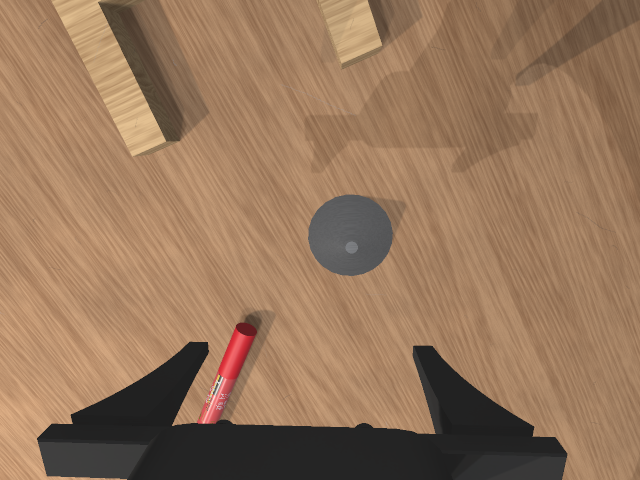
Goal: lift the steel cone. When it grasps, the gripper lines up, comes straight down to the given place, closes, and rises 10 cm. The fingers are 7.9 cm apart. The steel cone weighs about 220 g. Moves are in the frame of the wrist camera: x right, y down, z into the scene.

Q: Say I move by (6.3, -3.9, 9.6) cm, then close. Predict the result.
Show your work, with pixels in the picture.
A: Open fingertips: (349, 244) and (473, 245)
Their height above the table: 1.8 cm
Way in: a finger hits the steel cone at (346, 250).
Answer: A finger hits the steel cone on the way in.

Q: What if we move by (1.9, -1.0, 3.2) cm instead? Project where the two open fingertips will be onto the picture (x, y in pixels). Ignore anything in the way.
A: (268, 306) and (436, 308)

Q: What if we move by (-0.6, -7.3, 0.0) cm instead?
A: (193, 160) and (397, 159)

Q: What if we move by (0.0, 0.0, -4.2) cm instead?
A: (162, 391) and (452, 398)

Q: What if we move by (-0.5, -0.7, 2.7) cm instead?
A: (214, 314) and (385, 316)
